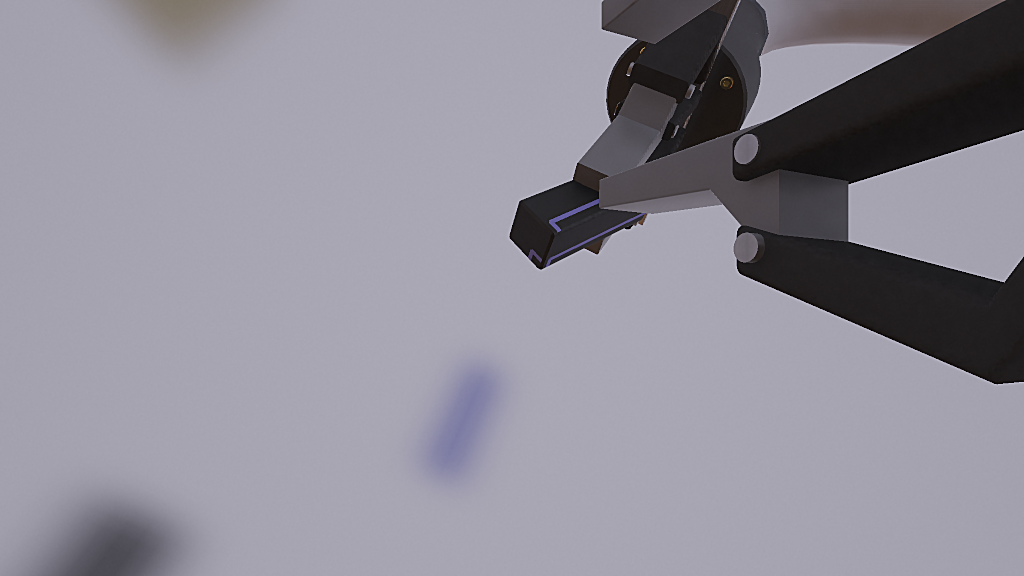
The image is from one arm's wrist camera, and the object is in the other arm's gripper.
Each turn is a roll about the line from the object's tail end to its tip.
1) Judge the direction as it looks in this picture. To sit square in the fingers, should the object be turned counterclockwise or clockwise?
counterclockwise
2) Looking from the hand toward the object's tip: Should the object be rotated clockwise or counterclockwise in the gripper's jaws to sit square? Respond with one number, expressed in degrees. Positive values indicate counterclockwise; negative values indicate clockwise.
-5
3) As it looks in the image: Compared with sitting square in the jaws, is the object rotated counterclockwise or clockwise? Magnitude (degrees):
5 degrees clockwise
